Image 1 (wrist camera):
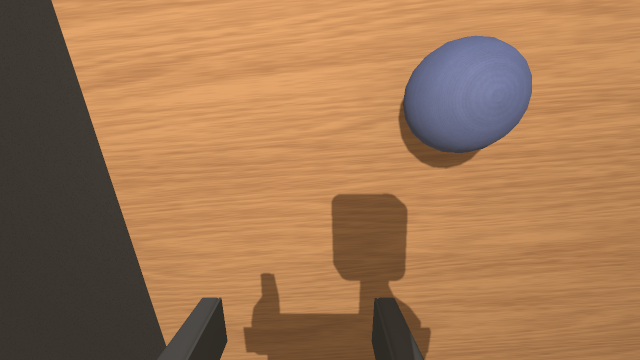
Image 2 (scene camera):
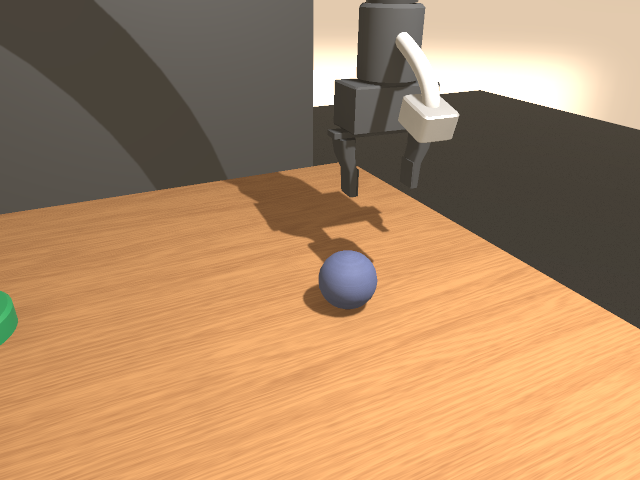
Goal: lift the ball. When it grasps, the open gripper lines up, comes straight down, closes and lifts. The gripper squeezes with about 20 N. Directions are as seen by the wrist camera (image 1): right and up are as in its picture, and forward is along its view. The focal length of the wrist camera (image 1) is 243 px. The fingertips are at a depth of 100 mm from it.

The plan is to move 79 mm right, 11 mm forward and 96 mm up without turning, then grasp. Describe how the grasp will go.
It's held firmly, and lifts cleanly.

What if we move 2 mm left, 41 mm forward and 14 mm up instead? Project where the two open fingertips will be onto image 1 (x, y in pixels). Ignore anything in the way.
(248, 254) and (353, 254)

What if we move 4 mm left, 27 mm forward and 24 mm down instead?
(238, 335) and (354, 335)
